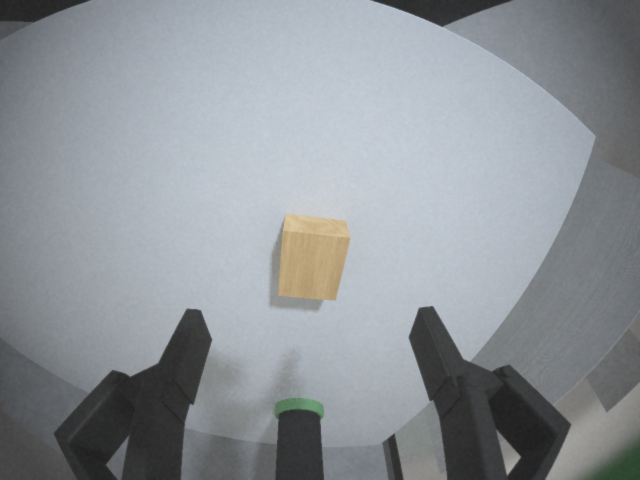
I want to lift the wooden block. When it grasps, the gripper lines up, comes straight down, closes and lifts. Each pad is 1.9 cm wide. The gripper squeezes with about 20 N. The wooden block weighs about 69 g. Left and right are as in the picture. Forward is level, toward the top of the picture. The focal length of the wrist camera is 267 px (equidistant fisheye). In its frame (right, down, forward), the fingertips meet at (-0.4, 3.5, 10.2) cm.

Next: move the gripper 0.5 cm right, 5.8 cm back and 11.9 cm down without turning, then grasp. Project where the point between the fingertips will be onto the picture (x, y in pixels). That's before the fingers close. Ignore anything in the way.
(316, 269)

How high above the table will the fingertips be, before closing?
2.4 cm

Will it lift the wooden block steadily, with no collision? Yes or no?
Yes
